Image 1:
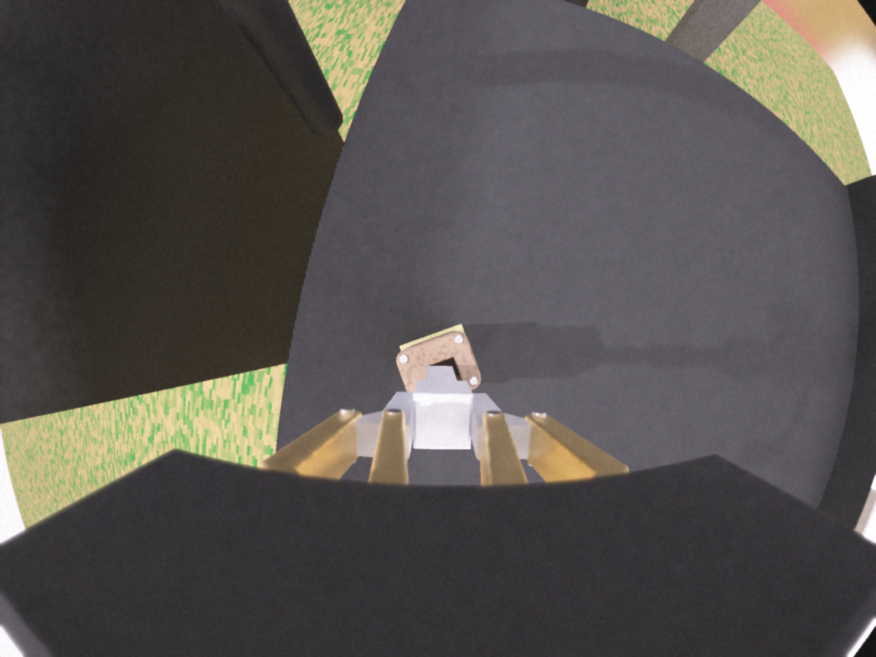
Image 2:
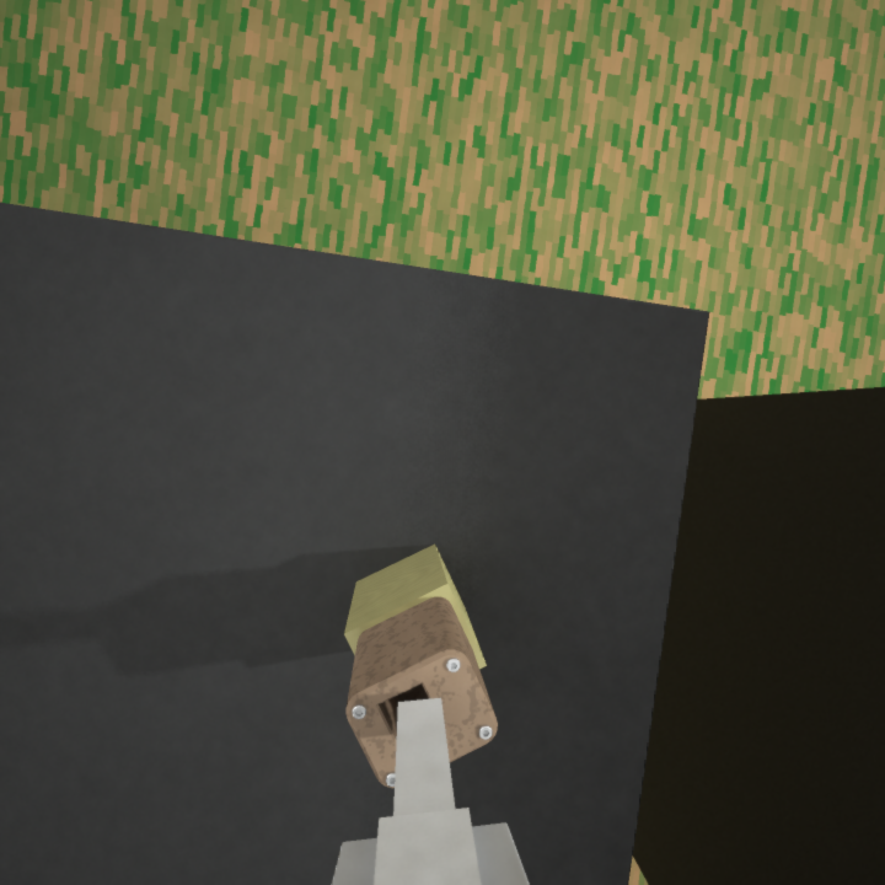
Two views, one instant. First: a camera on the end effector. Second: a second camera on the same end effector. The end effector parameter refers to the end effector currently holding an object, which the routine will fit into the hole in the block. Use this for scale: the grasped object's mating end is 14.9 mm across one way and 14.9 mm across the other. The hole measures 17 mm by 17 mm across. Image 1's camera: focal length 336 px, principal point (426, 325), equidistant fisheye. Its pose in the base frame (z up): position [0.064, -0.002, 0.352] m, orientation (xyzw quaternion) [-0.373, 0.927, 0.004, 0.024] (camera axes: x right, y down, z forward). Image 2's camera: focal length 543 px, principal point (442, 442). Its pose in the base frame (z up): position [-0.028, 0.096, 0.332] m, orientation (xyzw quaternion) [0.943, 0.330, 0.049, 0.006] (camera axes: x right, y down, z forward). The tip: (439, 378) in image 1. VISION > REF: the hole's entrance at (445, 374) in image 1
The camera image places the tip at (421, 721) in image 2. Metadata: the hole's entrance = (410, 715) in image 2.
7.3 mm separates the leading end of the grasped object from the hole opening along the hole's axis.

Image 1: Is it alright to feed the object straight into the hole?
No. Tilt the object's tail end 2.3 degrees toward the top of the picture, pivoting on its tip. Roll it 20.9 degrees anticlockwise, as seen from its tail end. Shift the object 4 mm to the right and 2 mm toward the top of the picture. Then guide it straight in.
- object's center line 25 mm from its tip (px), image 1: (440, 386)
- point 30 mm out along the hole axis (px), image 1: (446, 381)
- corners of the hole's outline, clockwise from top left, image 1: (428, 365), (453, 356), (462, 382), (437, 390)
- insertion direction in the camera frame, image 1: [0.05, 0.01, 1.00]
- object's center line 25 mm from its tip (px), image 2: (423, 764)
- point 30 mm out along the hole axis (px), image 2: (413, 769)
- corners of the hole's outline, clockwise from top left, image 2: (378, 705), (421, 684), (441, 725), (398, 747)
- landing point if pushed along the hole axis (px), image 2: (420, 710)
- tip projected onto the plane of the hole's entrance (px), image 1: (439, 376)

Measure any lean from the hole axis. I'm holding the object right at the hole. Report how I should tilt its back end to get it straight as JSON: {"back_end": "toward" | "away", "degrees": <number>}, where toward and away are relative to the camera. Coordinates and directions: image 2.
{"back_end": "away", "degrees": 2.3}

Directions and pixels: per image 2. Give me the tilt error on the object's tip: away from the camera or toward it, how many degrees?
Away from the camera, 2.3°

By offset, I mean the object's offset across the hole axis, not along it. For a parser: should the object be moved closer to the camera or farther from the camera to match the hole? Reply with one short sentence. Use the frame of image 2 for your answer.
It should be moved farther from the camera.

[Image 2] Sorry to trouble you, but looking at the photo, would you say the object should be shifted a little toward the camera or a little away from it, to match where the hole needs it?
away

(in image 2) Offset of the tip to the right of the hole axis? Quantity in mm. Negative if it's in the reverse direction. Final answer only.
+4

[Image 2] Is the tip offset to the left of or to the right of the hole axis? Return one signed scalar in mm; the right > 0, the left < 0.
+4
